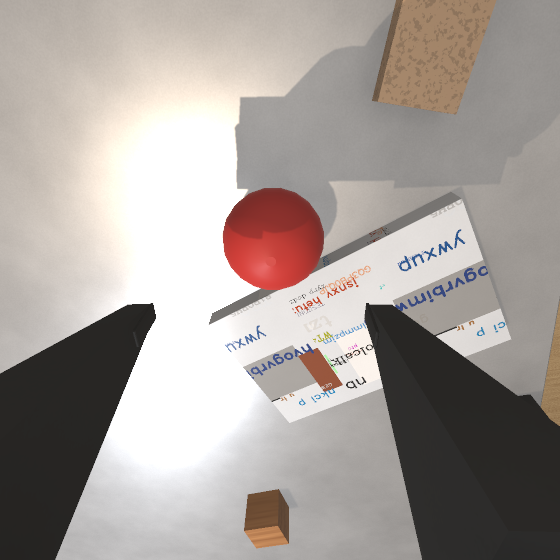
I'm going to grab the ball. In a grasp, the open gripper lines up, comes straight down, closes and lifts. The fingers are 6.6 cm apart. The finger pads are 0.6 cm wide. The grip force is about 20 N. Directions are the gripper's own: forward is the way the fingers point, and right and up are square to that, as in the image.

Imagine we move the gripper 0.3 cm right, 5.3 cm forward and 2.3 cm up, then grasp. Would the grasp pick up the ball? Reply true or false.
false

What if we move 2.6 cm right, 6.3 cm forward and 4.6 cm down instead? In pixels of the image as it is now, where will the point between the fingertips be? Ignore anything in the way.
(320, 316)

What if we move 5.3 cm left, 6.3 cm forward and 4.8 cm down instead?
(174, 320)
